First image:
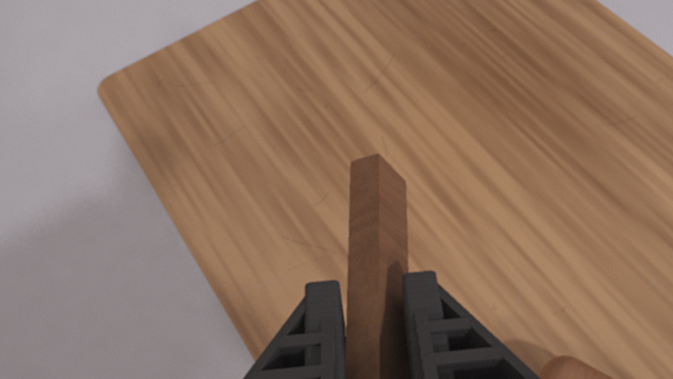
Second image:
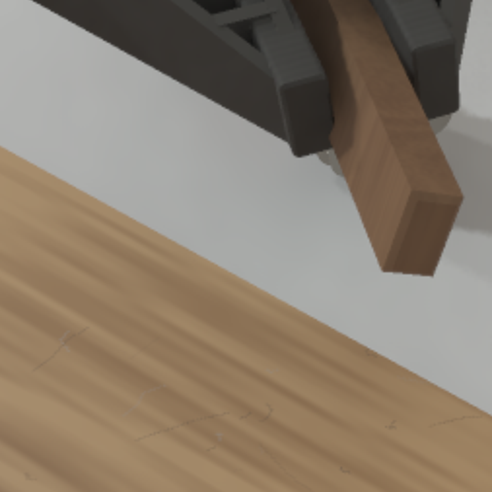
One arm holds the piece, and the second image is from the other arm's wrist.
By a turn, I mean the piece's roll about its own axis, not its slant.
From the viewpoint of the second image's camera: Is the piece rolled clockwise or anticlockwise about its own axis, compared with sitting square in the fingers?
Clockwise

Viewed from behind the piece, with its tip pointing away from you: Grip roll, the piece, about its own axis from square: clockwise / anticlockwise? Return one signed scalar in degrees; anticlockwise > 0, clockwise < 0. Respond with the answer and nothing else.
27

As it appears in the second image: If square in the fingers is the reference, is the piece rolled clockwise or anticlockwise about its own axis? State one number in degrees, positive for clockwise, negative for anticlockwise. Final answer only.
27

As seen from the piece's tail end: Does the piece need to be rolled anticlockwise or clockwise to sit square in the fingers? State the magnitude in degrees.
Clockwise, 27°
